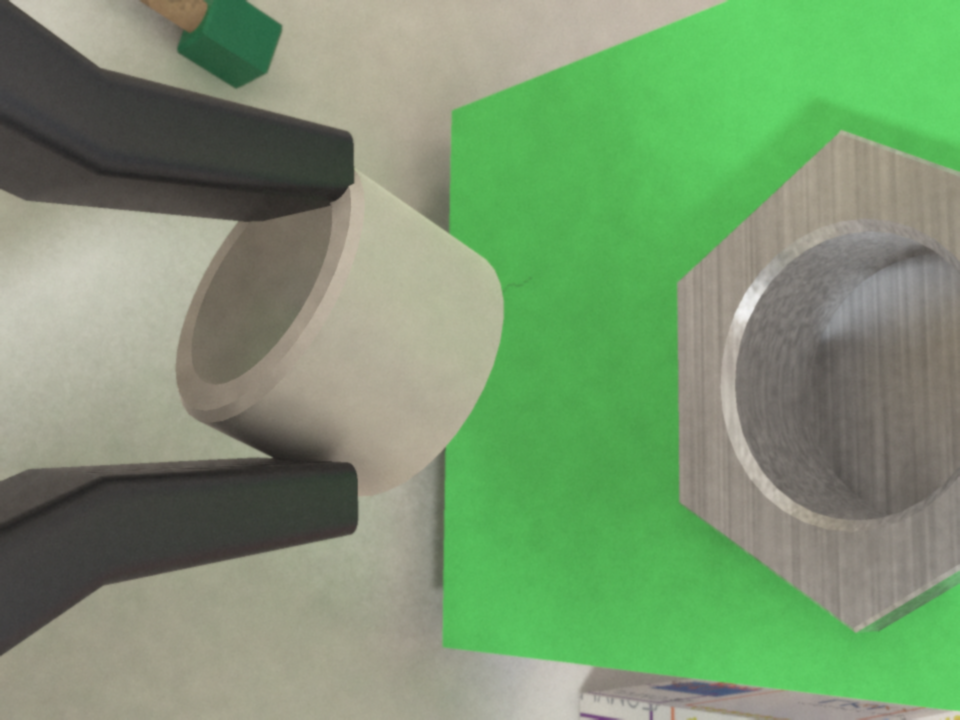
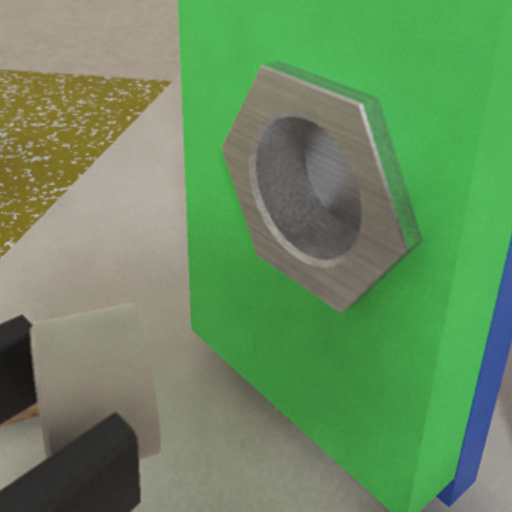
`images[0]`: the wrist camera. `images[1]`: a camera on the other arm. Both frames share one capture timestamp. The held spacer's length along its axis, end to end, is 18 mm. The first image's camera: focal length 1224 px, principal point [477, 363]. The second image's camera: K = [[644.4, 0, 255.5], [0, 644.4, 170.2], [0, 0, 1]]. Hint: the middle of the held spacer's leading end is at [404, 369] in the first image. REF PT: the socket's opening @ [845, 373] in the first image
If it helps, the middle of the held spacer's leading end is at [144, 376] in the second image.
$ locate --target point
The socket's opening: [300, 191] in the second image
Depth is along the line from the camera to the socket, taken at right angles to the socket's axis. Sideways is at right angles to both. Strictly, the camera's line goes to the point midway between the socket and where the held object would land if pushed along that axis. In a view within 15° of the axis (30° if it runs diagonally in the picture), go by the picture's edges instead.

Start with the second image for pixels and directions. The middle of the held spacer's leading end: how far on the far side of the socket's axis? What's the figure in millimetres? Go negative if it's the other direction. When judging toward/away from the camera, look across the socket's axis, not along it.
16
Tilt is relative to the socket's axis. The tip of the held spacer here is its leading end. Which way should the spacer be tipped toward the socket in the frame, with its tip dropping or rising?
rising
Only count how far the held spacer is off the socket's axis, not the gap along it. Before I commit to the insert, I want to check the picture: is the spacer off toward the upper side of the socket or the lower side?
It's off toward the lower side in the picture.
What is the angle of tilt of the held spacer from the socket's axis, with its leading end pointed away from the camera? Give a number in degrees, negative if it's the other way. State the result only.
-14.4
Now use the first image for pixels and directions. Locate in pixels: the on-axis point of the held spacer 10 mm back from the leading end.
[326, 323]
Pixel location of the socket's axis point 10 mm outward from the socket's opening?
[788, 364]
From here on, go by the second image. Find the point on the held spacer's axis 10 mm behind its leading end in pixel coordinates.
[88, 389]
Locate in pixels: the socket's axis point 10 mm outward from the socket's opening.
[262, 207]
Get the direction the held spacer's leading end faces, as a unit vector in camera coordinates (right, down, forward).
[0.94, -0.14, 0.32]
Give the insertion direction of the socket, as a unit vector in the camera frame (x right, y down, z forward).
[0.76, -0.29, 0.58]
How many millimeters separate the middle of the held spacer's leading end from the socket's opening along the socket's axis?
39 mm
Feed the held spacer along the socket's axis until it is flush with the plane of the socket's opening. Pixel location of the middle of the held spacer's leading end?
[298, 291]
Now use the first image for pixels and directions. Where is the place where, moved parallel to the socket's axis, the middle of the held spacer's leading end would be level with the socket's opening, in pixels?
[664, 401]
